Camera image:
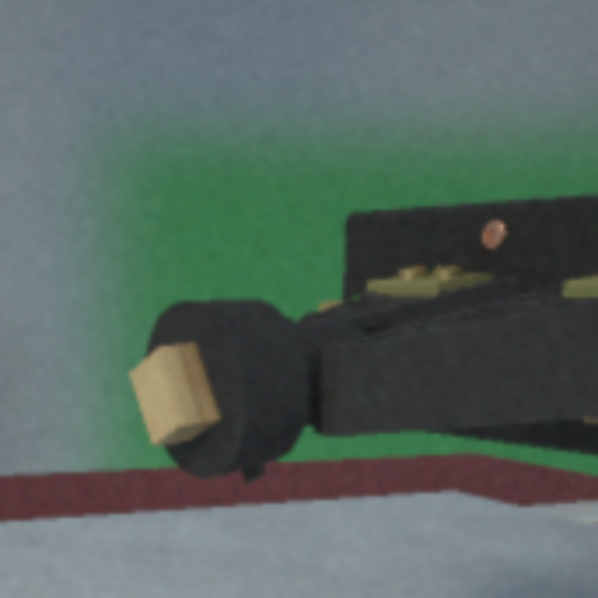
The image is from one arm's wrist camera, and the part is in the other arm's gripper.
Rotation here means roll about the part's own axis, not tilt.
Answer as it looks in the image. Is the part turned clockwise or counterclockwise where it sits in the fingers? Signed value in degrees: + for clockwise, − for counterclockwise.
-28

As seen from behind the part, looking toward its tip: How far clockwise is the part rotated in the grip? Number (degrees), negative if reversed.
28

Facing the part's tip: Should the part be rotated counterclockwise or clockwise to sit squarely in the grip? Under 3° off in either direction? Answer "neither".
clockwise

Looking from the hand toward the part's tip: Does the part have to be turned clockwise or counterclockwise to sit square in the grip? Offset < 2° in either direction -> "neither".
counterclockwise
